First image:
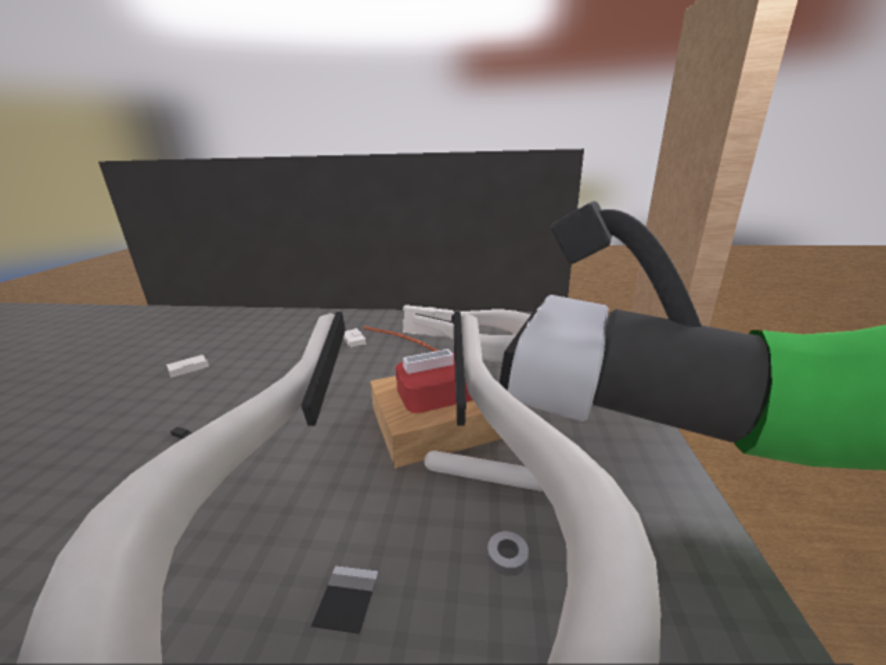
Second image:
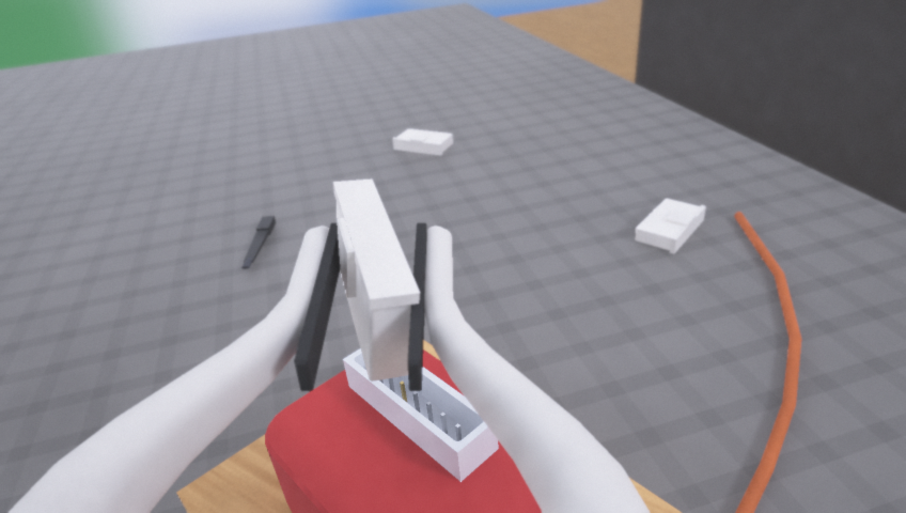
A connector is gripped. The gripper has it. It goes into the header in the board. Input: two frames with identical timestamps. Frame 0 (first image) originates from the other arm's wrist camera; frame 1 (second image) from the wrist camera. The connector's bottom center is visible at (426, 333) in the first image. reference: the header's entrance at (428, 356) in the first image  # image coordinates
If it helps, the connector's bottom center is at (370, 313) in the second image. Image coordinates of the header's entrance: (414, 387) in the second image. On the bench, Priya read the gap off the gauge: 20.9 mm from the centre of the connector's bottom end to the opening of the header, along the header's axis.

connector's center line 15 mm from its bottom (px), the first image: (427, 313)
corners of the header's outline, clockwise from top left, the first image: (405, 358), (447, 350), (450, 354), (408, 362)
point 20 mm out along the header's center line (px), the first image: (427, 331)
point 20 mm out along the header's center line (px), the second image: (402, 309)
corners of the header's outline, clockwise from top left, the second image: (352, 359), (378, 342), (485, 420), (457, 443)
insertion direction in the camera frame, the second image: [0.08, 0.84, 0.54]
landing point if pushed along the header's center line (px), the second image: (385, 395)
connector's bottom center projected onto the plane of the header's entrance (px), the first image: (427, 359)

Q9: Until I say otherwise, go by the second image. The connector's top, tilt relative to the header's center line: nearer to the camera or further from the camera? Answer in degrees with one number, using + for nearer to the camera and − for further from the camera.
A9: 5

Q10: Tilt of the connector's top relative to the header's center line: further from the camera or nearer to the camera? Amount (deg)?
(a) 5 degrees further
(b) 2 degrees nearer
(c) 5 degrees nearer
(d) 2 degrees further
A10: c

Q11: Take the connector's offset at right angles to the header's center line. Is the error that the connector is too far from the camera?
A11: No

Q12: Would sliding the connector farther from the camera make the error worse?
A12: No

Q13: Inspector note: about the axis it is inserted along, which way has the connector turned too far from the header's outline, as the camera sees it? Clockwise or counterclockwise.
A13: clockwise

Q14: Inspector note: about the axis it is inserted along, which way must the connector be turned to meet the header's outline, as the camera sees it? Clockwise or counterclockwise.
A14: counterclockwise

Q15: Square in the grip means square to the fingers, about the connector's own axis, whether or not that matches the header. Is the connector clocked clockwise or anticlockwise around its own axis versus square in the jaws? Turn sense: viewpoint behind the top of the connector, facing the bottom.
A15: anticlockwise

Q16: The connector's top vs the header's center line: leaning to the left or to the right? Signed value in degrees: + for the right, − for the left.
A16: 9

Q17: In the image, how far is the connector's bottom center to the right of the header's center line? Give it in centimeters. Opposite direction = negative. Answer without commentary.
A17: -0.59

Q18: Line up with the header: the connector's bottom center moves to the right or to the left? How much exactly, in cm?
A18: right, 0.59 cm
